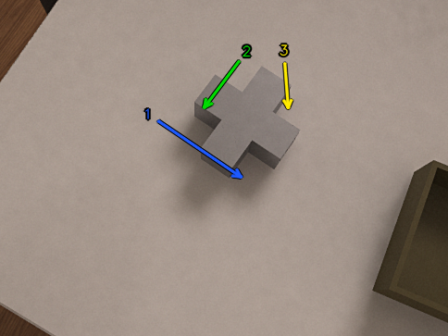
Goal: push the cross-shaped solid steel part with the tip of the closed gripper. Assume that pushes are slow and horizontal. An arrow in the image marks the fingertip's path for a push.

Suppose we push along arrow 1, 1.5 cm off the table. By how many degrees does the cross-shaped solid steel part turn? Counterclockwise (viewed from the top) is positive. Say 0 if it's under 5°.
43

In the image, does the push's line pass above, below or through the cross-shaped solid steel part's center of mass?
Below it

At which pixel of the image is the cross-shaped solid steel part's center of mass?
[245, 122]
